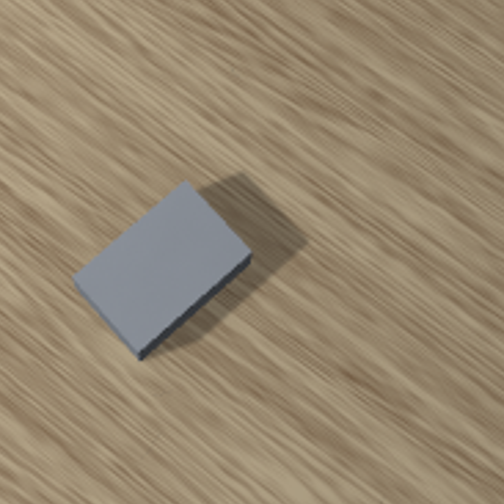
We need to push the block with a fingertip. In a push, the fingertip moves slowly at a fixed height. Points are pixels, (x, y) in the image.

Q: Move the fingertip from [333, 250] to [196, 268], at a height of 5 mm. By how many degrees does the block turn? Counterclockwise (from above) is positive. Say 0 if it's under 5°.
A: 0
